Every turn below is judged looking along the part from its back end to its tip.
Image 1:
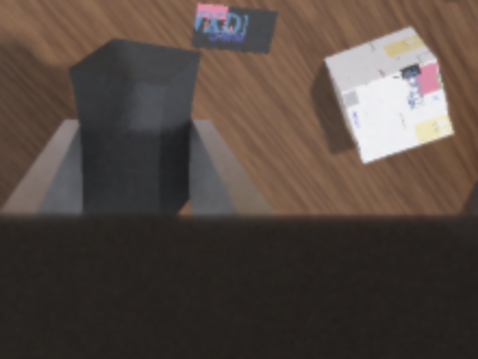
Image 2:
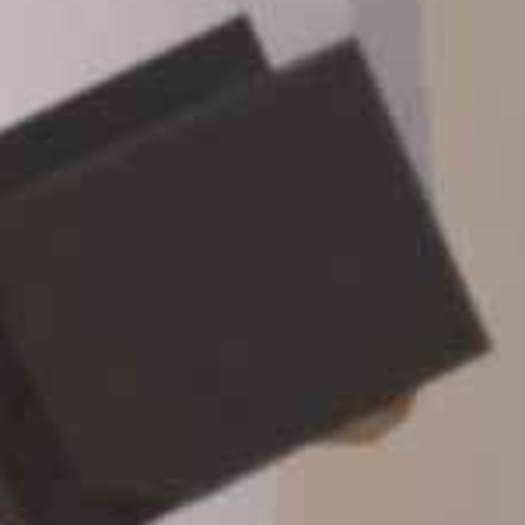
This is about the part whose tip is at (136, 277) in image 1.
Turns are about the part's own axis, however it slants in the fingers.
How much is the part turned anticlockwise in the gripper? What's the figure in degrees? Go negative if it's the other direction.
-25
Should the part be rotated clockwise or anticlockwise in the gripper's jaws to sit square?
Anticlockwise
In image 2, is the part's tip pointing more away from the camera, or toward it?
Toward
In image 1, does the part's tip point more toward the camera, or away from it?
Away
